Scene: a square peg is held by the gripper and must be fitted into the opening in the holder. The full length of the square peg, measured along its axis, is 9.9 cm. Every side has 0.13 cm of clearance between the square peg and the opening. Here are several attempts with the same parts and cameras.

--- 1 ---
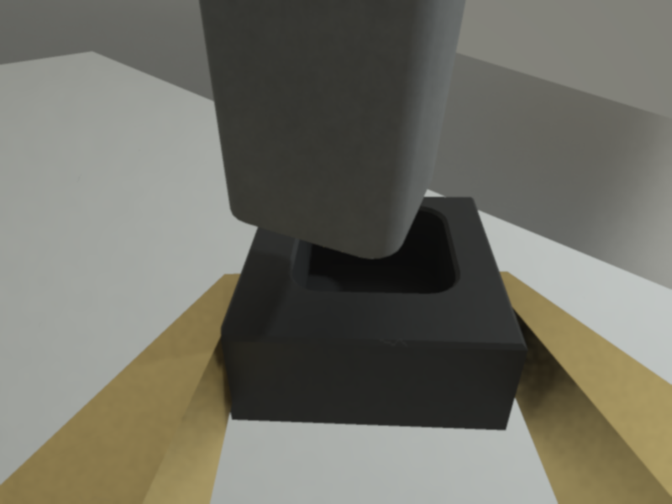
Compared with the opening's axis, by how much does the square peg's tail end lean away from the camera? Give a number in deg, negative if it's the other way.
-9

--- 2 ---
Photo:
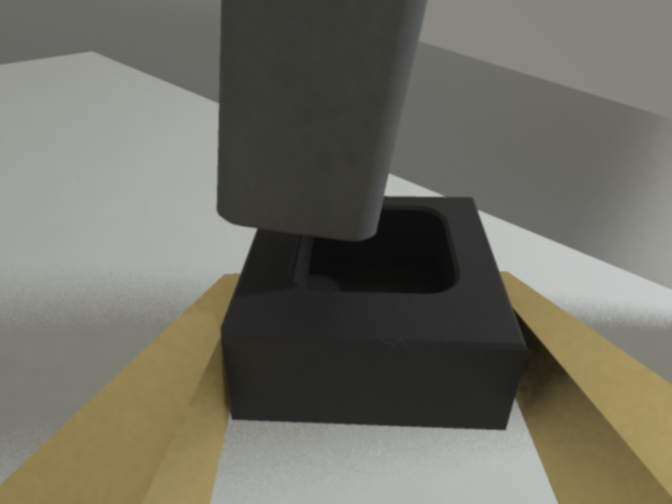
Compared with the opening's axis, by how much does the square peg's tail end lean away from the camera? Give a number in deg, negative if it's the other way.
1

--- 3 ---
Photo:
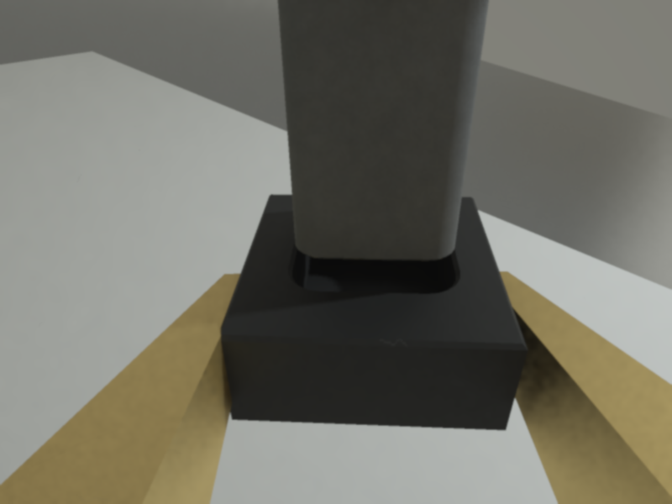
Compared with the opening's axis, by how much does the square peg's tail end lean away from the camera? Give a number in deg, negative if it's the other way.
0

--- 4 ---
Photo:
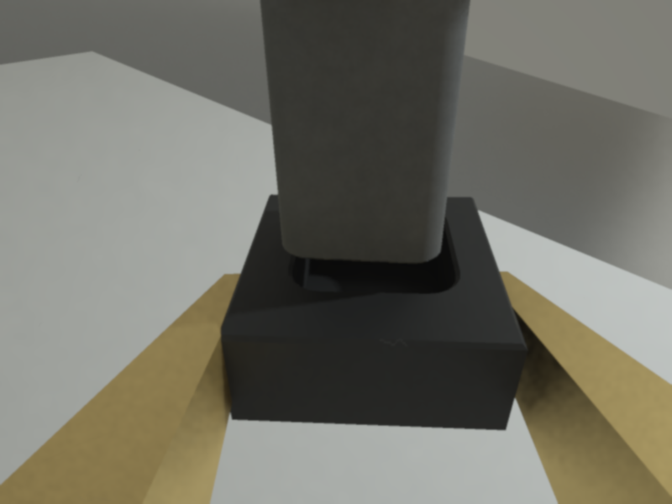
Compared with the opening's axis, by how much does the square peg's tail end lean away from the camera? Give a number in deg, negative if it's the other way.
0

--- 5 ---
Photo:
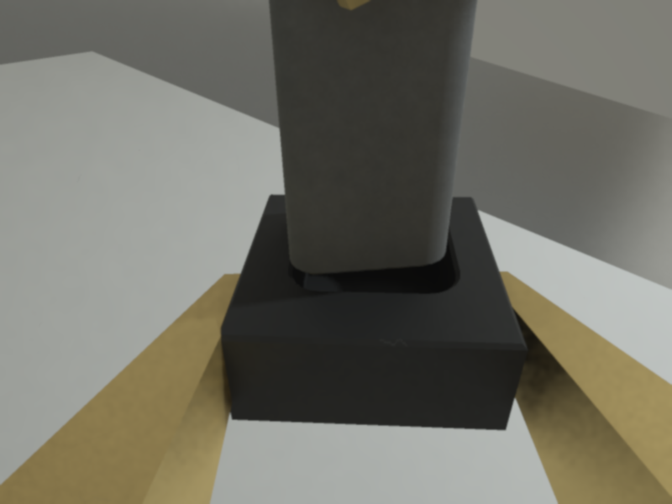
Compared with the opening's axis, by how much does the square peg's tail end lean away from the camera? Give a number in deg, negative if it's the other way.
0

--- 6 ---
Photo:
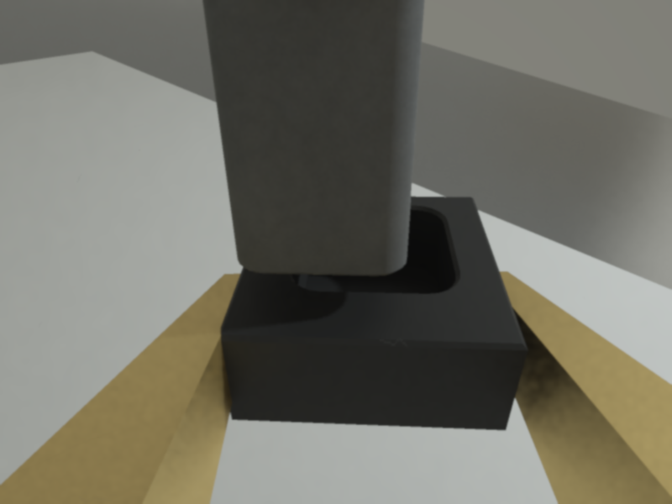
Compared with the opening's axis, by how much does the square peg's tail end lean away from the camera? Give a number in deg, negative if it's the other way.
3

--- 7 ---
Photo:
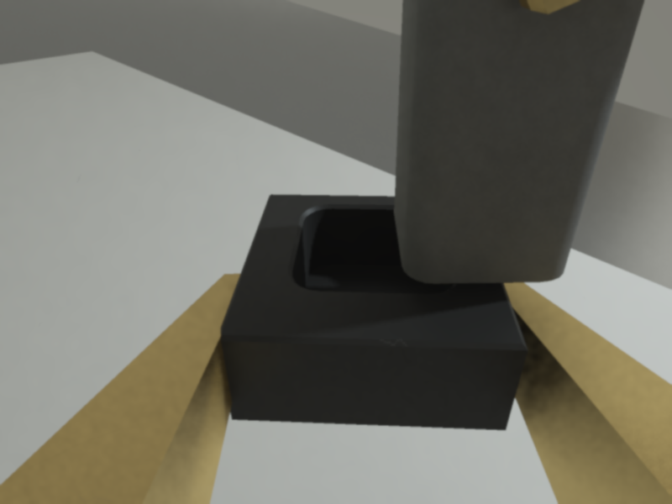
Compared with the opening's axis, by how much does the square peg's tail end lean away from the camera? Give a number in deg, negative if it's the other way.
-2

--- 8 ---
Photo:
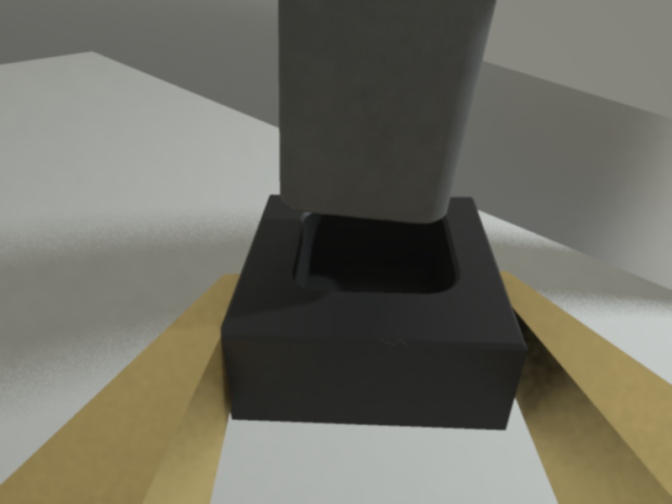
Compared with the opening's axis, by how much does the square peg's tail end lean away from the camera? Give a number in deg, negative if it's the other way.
-4
